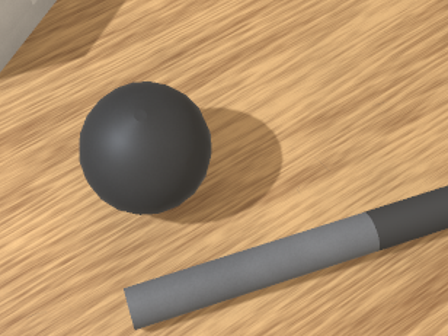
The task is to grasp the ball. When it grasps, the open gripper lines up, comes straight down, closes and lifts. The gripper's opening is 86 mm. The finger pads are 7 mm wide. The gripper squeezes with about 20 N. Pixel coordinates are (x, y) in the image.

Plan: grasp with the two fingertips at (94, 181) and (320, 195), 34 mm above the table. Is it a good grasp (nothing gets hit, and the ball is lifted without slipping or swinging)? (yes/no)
no
